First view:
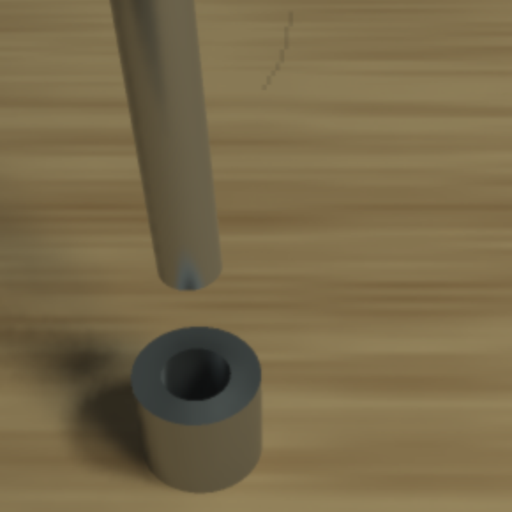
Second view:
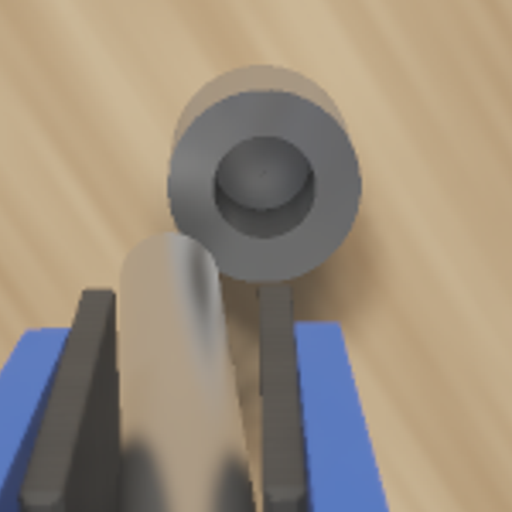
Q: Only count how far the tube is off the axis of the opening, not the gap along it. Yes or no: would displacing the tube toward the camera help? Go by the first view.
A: Yes

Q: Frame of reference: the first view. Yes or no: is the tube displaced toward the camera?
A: No

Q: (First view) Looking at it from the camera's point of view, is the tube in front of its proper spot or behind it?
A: behind

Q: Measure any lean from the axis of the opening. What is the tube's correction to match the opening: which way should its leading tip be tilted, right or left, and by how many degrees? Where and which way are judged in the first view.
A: Left, 2 degrees

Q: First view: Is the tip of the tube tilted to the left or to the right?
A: The tip is tilted to the right.
